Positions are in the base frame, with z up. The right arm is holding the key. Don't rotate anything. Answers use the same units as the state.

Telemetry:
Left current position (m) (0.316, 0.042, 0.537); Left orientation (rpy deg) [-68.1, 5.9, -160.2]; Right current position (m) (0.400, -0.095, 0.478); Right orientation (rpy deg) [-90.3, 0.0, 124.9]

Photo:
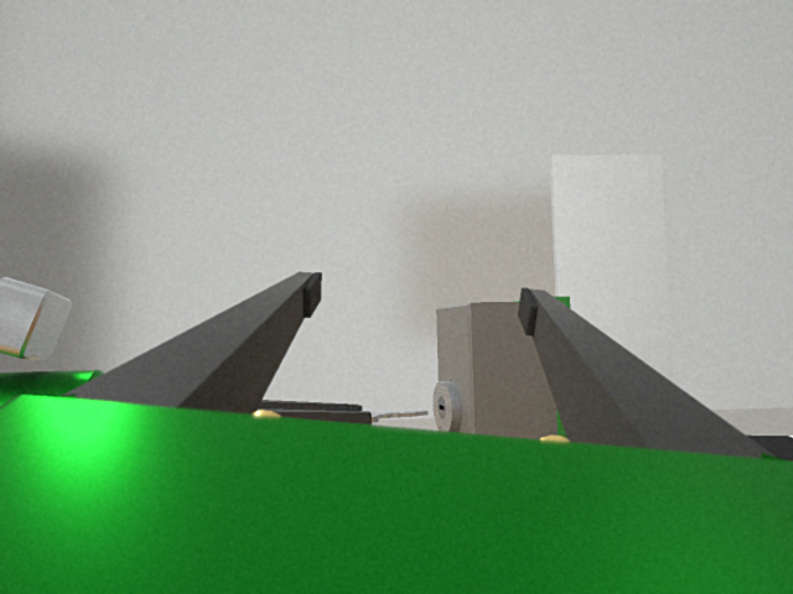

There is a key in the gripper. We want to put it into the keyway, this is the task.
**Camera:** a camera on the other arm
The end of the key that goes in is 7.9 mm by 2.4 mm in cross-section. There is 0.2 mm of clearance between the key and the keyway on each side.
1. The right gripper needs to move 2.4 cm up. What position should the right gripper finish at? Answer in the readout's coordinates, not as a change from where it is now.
(0.400, -0.095, 0.502)
